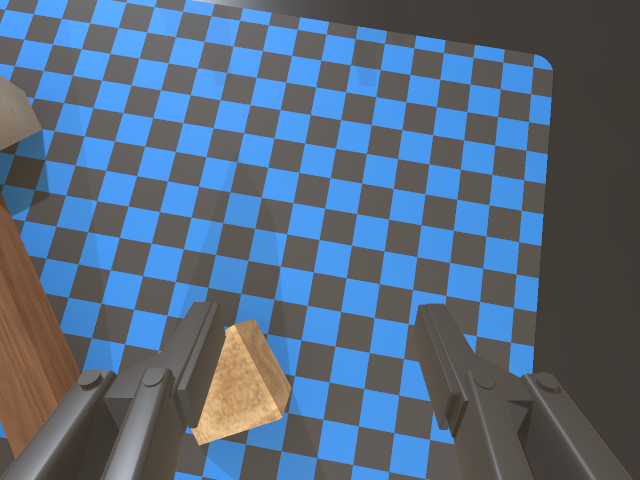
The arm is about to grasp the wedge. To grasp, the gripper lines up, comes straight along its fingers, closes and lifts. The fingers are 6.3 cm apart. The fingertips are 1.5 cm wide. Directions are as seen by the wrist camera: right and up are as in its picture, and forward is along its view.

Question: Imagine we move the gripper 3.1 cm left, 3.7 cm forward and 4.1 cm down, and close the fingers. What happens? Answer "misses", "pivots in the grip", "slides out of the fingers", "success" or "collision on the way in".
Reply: slides out of the fingers

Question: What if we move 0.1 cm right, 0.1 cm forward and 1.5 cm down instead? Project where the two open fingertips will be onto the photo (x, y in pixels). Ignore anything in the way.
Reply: (227, 365) and (416, 366)

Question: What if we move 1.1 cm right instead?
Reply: (255, 320) and (447, 321)

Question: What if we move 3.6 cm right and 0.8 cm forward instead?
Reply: (331, 315) and (510, 316)

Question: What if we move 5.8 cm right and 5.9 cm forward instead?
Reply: (371, 292) and (497, 293)

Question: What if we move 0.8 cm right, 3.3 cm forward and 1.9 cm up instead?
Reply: (264, 256) and (412, 257)

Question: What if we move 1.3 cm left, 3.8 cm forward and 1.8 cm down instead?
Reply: (218, 339) and (362, 340)

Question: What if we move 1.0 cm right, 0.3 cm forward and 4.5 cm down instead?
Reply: (255, 451) and (442, 453)

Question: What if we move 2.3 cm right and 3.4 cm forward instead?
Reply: (299, 301) and (446, 302)
